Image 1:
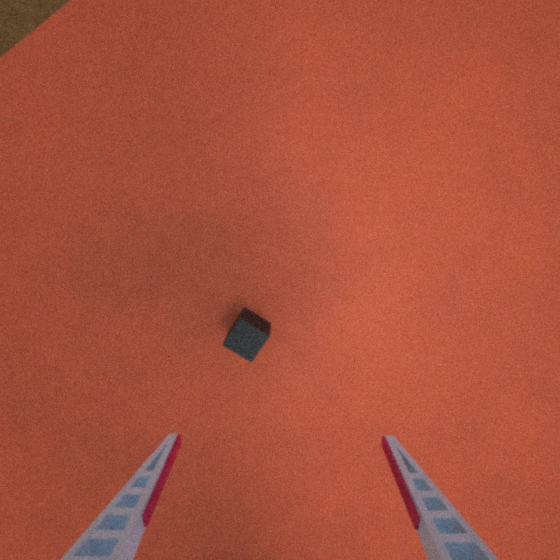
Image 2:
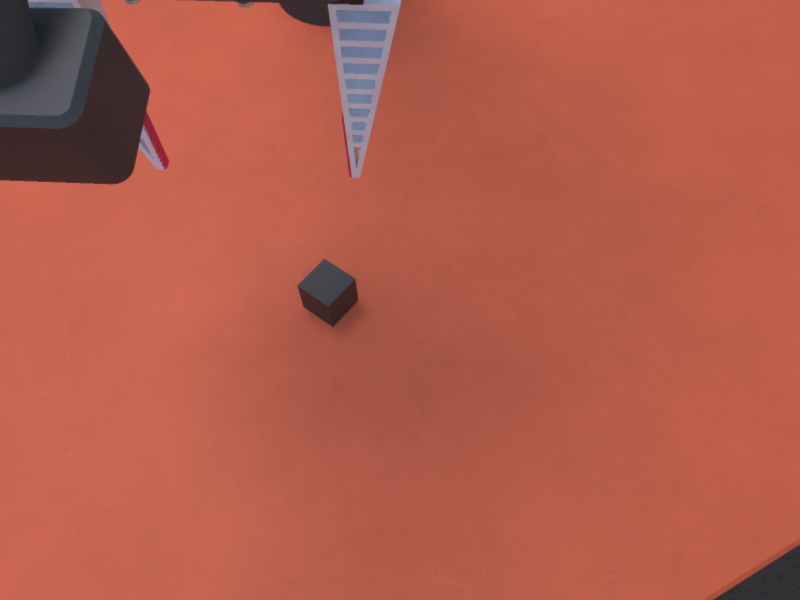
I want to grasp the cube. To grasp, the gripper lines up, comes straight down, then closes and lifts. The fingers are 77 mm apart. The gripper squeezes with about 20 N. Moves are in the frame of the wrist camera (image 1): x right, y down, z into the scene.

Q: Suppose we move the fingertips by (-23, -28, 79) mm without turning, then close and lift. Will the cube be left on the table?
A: No.
